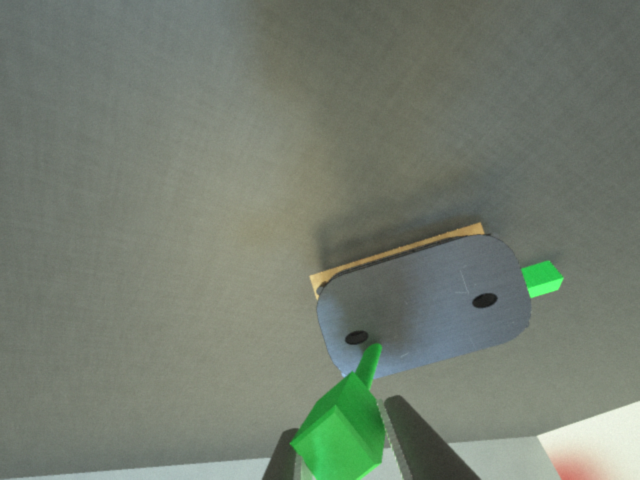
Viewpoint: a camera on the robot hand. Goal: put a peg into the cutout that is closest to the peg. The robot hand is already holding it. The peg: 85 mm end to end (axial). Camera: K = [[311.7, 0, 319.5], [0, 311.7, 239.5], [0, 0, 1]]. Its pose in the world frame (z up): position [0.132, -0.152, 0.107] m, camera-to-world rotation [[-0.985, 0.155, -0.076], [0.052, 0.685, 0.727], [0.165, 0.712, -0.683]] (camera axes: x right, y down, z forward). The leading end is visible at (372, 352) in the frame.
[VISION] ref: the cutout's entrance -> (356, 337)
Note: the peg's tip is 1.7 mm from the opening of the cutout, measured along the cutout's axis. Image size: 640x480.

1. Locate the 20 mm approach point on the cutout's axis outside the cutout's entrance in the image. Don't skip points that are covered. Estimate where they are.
(357, 350)
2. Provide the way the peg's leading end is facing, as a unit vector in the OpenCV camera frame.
[0.27, 0.05, 0.96]
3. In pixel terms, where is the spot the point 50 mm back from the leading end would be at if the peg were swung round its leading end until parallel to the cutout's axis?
(382, 401)
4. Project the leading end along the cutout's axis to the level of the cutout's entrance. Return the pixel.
(372, 350)
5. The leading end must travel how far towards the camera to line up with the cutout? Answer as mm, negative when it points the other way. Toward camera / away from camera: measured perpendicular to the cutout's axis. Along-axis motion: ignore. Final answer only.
7.4
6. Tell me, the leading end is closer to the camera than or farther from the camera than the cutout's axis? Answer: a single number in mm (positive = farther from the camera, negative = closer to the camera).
7.4
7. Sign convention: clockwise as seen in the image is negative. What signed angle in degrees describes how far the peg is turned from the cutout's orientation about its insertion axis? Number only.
26
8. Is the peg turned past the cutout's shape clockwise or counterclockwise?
counterclockwise
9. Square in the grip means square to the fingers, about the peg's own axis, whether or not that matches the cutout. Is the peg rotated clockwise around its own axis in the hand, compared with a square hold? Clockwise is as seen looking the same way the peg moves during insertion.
No
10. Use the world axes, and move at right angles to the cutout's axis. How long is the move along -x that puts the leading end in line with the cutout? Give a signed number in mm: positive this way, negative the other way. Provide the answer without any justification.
-6.6
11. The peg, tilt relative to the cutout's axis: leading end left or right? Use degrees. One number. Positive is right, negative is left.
10
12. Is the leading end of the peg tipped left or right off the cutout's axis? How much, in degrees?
Right, 10°
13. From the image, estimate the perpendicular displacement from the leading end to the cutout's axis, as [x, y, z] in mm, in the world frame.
[6.6, -4.2, -6.5]
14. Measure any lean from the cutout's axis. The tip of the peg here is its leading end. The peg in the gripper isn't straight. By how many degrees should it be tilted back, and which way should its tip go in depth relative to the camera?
3°, tip toward the camera
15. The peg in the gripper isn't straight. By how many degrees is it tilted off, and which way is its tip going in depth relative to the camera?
3°, tip away from the camera
